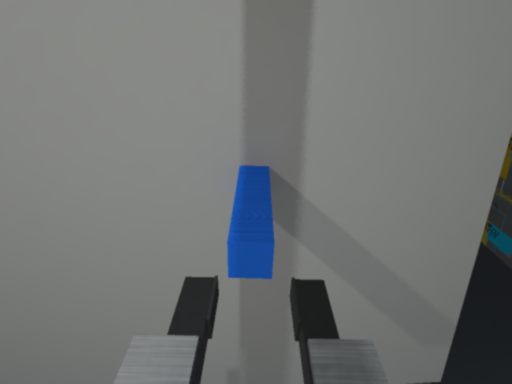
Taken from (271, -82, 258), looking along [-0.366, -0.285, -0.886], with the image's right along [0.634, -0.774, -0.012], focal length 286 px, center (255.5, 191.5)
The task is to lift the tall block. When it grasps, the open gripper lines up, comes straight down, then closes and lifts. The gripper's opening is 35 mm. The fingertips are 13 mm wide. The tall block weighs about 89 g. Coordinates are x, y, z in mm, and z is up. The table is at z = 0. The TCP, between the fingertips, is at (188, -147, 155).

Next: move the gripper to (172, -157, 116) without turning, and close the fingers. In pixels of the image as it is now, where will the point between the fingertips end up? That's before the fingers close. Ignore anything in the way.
(250, 260)

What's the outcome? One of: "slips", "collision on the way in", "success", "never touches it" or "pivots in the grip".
success

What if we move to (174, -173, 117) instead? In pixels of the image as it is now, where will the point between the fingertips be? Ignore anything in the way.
(271, 271)

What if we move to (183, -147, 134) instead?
(248, 262)

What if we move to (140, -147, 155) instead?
(198, 335)

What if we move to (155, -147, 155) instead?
(214, 321)

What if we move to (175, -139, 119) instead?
(230, 245)

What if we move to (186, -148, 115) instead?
(253, 238)
